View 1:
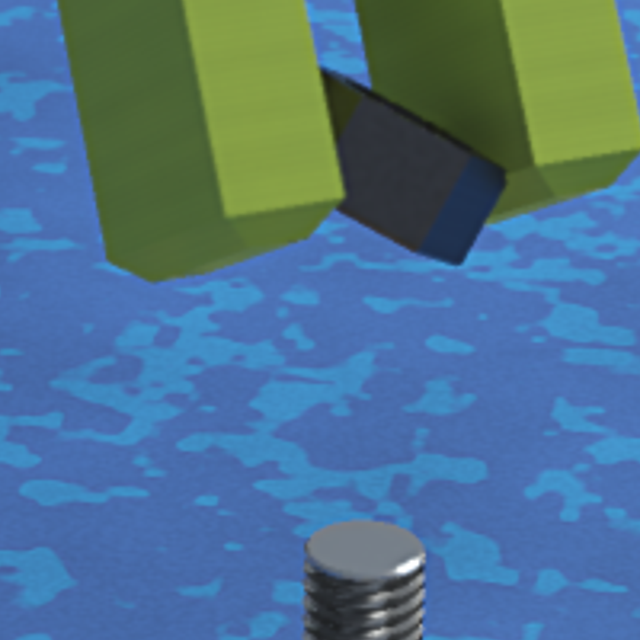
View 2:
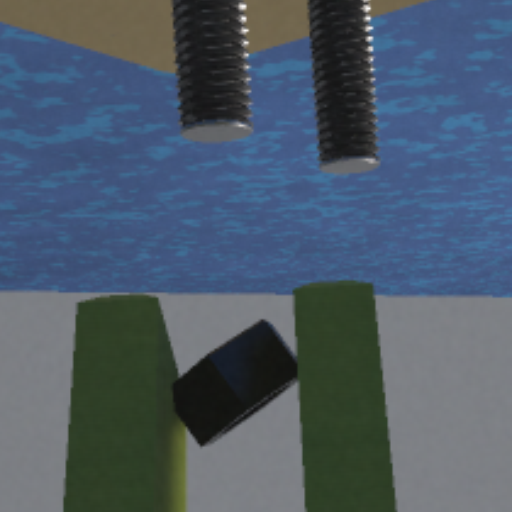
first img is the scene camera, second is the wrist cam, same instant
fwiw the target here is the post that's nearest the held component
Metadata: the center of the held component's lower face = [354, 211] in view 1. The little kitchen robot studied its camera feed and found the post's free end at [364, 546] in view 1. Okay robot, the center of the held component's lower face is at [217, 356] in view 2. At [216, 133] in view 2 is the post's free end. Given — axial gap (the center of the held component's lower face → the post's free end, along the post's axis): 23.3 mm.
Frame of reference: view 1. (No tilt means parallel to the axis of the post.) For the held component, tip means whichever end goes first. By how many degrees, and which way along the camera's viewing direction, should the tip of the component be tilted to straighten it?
17.3° away from the camera

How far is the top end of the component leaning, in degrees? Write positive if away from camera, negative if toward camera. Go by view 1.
+17.3°

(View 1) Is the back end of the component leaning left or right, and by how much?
Right, 27.8°

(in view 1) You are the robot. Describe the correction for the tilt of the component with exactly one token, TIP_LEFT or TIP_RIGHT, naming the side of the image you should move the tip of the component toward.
TIP_RIGHT

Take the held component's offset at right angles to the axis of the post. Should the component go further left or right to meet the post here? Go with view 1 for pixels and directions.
right

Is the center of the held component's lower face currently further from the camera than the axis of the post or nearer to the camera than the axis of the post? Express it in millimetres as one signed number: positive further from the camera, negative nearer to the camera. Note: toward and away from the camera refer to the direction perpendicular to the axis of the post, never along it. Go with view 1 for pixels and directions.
-1

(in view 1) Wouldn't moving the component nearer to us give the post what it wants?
No

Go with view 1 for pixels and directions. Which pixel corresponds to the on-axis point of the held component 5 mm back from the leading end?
[394, 140]

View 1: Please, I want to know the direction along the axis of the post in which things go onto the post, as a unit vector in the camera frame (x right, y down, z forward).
[-0.01, 0.94, 0.33]

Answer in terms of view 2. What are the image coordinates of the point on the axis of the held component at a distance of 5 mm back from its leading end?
[245, 395]

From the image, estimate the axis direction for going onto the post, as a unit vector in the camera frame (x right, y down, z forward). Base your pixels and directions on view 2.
[-0.07, -1.00, 0.05]

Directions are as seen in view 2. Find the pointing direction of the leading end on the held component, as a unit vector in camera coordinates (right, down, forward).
[-0.59, -0.81, 0.05]

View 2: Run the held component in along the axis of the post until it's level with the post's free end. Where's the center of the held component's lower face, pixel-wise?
[204, 135]

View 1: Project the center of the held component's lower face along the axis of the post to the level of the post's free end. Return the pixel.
[348, 552]
